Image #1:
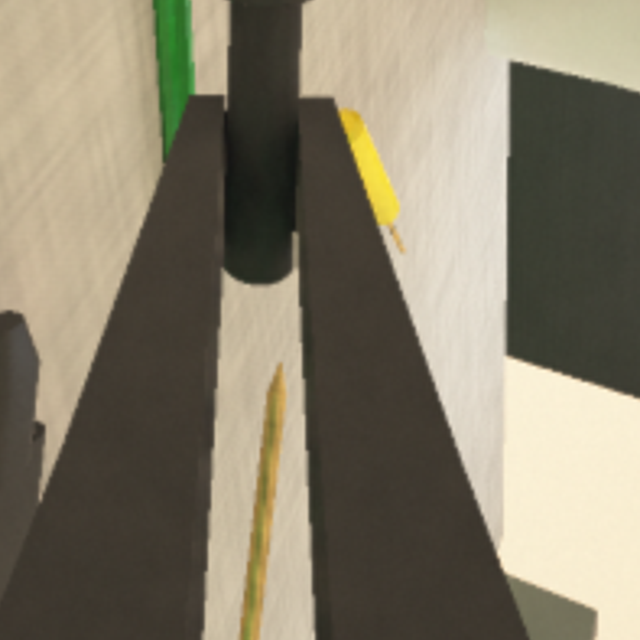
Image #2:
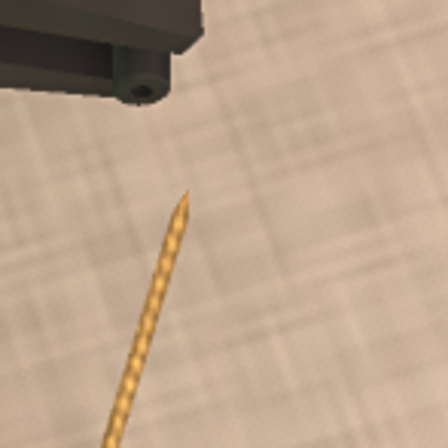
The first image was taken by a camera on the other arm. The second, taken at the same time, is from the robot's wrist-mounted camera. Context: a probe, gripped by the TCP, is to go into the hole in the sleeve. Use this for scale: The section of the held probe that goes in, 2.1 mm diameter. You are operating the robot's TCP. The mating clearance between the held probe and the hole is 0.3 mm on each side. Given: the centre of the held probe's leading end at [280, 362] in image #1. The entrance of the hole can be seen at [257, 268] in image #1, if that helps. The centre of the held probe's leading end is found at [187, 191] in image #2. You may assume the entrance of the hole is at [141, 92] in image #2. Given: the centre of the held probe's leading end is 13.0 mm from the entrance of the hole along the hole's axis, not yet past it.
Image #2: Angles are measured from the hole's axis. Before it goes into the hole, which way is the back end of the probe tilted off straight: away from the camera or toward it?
The back end is tilted 4° toward the camera.
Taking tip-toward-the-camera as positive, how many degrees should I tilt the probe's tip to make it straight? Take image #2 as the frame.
4 degrees
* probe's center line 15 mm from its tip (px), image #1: [263, 514]
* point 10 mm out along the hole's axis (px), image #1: [255, 360]
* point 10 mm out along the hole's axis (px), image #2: [142, 170]
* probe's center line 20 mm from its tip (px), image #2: [140, 347]
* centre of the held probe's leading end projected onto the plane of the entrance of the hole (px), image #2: [185, 89]
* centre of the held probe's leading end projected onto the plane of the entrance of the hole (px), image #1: [284, 246]
